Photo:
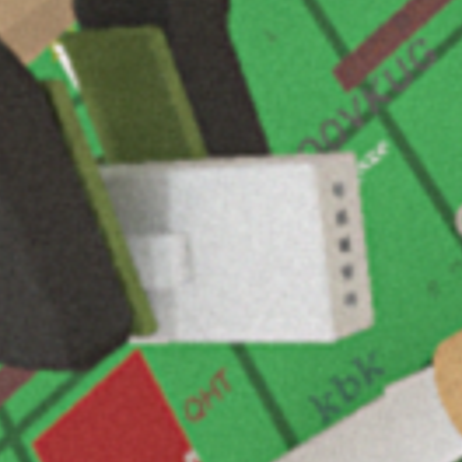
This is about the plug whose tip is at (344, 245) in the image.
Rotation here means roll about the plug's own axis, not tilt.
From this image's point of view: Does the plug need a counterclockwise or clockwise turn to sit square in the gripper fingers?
counterclockwise
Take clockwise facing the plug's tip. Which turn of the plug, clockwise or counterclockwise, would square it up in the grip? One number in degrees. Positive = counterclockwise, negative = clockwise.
17
